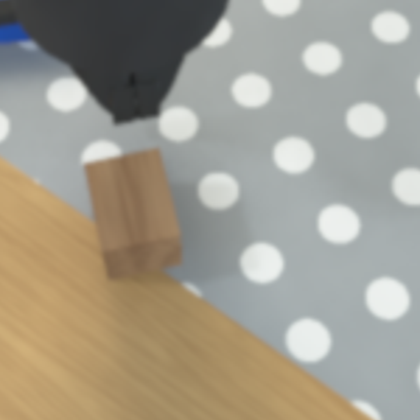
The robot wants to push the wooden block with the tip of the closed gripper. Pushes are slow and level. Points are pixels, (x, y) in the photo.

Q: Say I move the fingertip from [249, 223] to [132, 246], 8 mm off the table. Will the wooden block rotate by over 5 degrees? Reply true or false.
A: true

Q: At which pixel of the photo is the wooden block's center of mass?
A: [133, 214]
